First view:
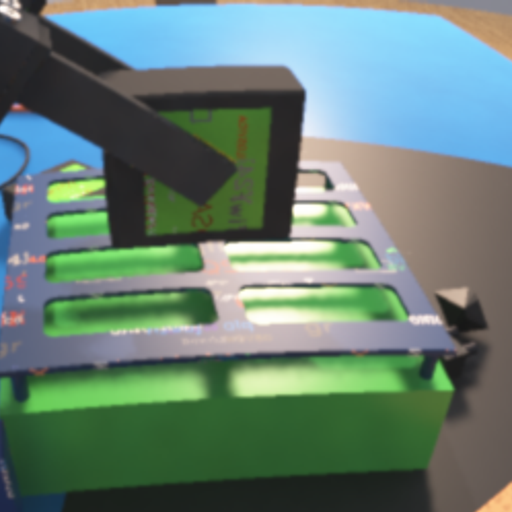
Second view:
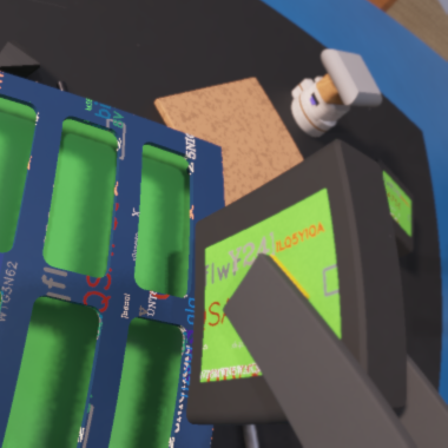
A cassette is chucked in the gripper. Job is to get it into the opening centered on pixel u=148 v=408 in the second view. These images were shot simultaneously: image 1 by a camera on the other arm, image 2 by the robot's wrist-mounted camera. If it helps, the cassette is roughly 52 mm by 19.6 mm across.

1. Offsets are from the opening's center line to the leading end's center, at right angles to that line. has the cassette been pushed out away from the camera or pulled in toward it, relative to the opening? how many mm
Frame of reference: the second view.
pushed out away from the camera, 6 mm
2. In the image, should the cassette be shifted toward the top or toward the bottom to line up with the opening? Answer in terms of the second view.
Toward the bottom
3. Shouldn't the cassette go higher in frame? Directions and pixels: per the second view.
No
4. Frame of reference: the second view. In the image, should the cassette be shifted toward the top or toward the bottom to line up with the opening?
Toward the bottom
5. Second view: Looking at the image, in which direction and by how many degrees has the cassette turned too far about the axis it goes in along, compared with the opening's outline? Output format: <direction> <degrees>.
counterclockwise 2
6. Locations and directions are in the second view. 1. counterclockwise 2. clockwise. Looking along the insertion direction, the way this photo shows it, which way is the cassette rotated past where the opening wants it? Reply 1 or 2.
1
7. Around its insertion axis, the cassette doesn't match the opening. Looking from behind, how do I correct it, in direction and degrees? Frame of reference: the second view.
Clockwise by 2°
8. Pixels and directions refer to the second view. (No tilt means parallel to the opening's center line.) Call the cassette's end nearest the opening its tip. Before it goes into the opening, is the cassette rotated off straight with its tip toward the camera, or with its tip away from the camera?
It's rotated with its tip toward the camera.
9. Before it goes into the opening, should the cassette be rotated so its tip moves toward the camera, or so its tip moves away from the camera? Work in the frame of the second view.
It should be rotated so its tip moves away from the camera.
